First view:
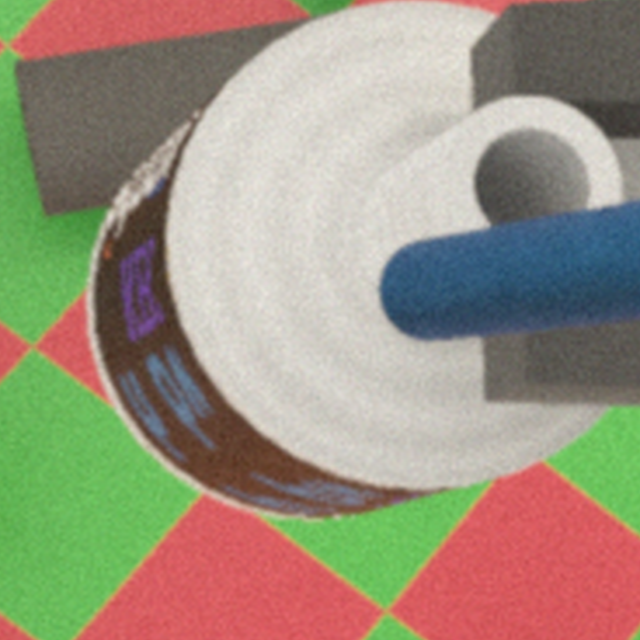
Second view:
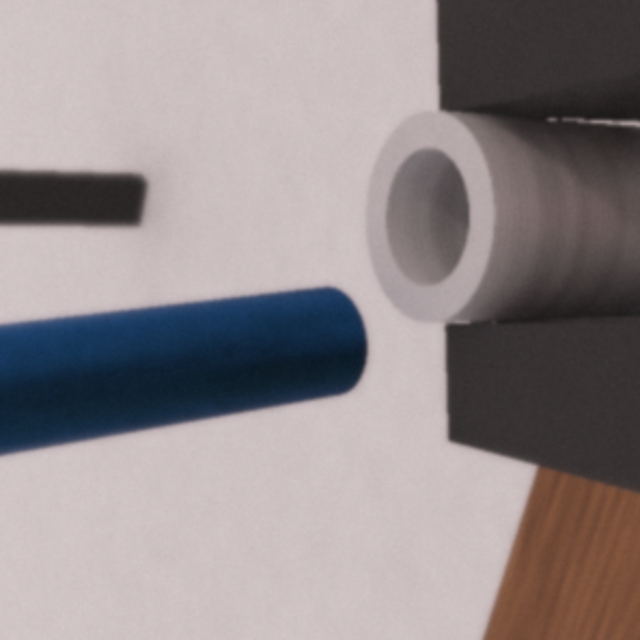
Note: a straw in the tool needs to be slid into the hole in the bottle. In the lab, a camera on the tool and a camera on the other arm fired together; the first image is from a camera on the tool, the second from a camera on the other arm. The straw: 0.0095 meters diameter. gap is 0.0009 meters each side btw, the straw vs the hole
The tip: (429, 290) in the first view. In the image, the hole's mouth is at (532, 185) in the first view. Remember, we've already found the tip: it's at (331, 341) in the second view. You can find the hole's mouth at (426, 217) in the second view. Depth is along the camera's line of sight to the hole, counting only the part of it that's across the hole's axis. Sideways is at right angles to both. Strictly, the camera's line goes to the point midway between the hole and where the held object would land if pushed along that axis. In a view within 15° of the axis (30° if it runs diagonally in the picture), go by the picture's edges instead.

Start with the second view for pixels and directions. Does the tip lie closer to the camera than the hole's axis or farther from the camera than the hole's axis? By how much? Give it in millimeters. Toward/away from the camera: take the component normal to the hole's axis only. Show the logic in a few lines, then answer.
The second view: tip at (331, 341), hole at (426, 217)
The first view: tip at (429, 290), hole at (532, 185)
Let g be the gap along the axis, d the offset away from the second view's camera, and s the offset downward in the second view
s ≈ 10.2 mm
In the second view it looks 7.9 mm out along the axis: 0.8 g + 0.6 d - 0.03 s = 7.9
In the first view it looks -12.7 mm out along the axis: 0.34 g - 0.82 d - 0.46 s = -12.7
Solving: g = 2.2 mm, d = 10.7 mm
So: farther, 10.7 mm
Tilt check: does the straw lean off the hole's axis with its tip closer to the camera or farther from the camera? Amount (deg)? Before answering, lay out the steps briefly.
If it were straight, the straw would be seen about 56° from end-on
It's seen about 50° from end-on
Its back end leans 56 - 50 = 6° closer to the camera, so its tip points farther from the camera
So: farther, 6 deg
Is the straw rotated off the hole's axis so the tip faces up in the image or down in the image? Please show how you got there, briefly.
Tip at (331, 341)
20 mm back along its center line: (132, 370)
If it were straight, that would be at (116, 348)
The difference has a component of 21.2 px down in the image
At about 12.95 px/mm, that's 21.2 / 12.95 = 1.6 mm
Its back end leans asin(1.6 / 20) = 5° that way, so its tip points up in the image
So: up
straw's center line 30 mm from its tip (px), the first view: (567, 270)
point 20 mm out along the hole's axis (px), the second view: (209, 212)
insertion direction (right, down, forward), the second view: [0.77, -0.01, 0.63]
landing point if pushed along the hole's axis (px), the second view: (352, 340)
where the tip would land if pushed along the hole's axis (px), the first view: (422, 293)
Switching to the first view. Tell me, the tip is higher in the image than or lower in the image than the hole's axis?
lower
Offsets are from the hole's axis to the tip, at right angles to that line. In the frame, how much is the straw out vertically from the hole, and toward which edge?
4.0 mm, toward the bottom edge
